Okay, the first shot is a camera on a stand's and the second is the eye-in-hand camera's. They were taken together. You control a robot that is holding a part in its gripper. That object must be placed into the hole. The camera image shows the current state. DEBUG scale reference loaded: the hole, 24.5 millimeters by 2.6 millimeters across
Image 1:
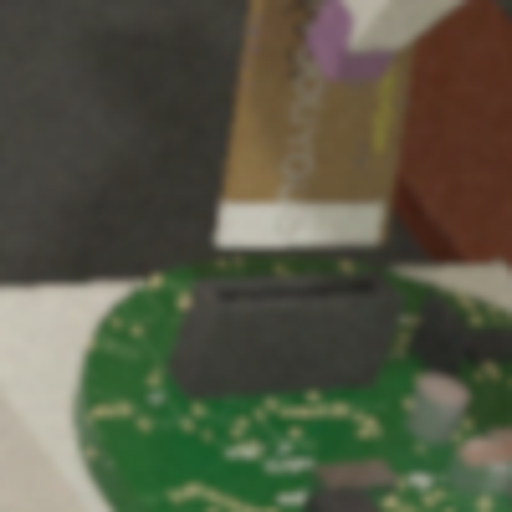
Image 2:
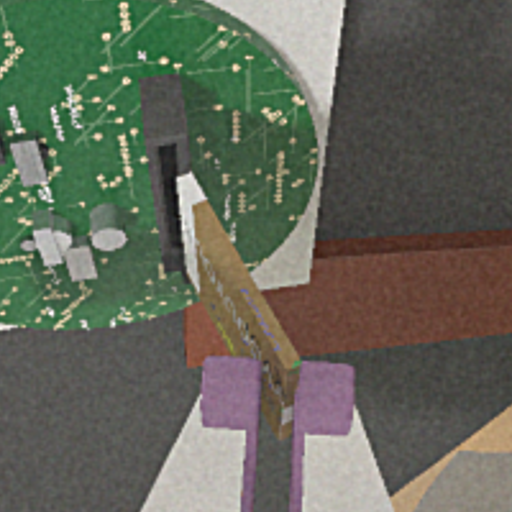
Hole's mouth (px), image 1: (300, 288)
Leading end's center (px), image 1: (301, 243)
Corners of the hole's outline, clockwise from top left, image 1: (213, 286), (375, 278), (386, 289), (223, 298)
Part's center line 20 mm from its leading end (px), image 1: (324, 87)
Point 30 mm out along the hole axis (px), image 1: (367, 82)
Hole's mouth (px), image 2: (173, 202)
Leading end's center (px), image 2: (188, 227)
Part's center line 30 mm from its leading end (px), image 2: (282, 394)
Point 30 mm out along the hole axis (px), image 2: (200, 376)
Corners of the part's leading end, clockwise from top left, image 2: (176, 177), (190, 171), (198, 268), (186, 273)
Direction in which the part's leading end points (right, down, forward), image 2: [-0.49, -0.77, 0.40]
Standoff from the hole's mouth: 5.7 mm
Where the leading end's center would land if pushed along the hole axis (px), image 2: (183, 198)
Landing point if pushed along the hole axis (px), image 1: (289, 281)

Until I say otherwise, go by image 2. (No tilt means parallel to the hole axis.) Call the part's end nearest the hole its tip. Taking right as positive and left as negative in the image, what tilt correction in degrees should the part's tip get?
16.3°

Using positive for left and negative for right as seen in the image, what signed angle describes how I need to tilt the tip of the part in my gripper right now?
-16.3°

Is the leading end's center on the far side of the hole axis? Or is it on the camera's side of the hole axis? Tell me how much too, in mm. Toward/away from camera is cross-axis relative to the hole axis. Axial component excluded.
Camera's side, 0.7 mm

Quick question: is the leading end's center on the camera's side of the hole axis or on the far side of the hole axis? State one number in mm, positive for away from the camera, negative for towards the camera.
-0.7

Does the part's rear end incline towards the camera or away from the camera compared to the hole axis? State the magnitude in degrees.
Away, 1.7°

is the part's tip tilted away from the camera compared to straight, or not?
no

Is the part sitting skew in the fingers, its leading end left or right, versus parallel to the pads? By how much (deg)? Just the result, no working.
Left, 31.1°

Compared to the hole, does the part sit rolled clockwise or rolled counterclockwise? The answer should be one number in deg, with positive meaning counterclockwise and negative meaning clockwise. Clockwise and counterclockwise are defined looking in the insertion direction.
0.0
